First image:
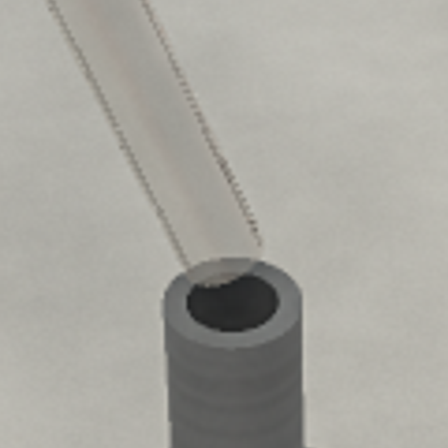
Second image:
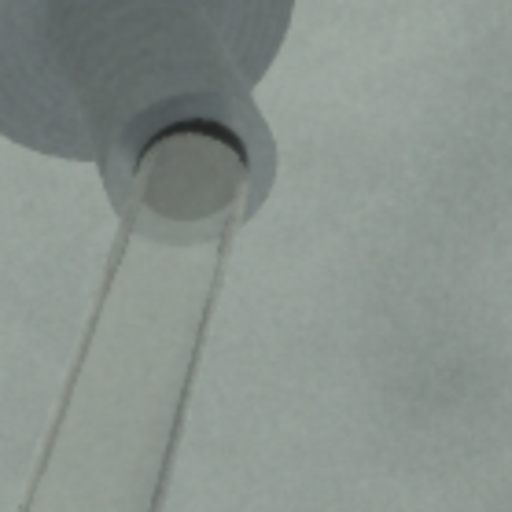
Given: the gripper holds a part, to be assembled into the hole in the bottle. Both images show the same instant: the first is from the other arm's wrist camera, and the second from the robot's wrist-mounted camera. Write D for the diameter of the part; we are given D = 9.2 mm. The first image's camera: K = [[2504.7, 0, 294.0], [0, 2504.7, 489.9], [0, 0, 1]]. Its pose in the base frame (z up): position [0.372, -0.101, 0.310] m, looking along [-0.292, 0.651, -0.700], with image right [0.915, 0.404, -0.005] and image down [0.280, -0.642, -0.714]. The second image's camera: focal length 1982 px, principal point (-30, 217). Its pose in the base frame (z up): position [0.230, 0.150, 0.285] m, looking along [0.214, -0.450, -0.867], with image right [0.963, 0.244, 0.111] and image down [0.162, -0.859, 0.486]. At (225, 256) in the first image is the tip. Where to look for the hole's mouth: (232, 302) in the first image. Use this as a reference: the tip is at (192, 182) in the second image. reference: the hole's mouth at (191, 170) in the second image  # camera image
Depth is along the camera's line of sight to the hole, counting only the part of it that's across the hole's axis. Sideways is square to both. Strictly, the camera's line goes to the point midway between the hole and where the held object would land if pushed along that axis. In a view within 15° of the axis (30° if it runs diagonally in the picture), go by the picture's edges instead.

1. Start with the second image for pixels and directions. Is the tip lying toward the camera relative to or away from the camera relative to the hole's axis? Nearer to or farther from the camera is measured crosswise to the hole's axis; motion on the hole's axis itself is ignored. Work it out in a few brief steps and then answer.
The second image: tip at (192, 182), hole at (191, 170)
The first image: tip at (225, 256), hole at (232, 302)
Let g be the gap along the axis, d the offset away from the second image's camera, and s the offset to the right in the second image
s ≈ -0.3 mm
In the second image it looks 1.0 mm out along the axis: 0.51 g + 0.86 d = 1.0
In the first image it looks 4.7 mm out along the axis: 0.76 g - 0.63 d + 0.14 s = 4.7
Solving: g = 4.8 mm, d = -1.7 mm
Final answer: toward

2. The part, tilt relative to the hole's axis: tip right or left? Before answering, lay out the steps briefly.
Tip at (192, 182)
30 mm back along its center line: (127, 391)
If it were straight, that would be at (283, 387)
The difference has a component of 143.7 px left
At about 14.45 px/mm, that's 143.7 / 14.45 = 9.9 mm
Its back end leans asin(9.9 / 30) = 19° that way, so its tip points right
Final answer: right
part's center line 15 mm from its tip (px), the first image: (169, 145)
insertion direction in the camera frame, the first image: [0.00, 0.71, 0.70]
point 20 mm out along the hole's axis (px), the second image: (246, 293)
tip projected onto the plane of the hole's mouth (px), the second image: (181, 155)
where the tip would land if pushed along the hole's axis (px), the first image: (226, 292)

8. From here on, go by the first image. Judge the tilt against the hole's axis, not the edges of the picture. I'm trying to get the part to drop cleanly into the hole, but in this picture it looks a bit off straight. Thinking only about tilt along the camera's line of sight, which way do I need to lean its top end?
Toward the camera
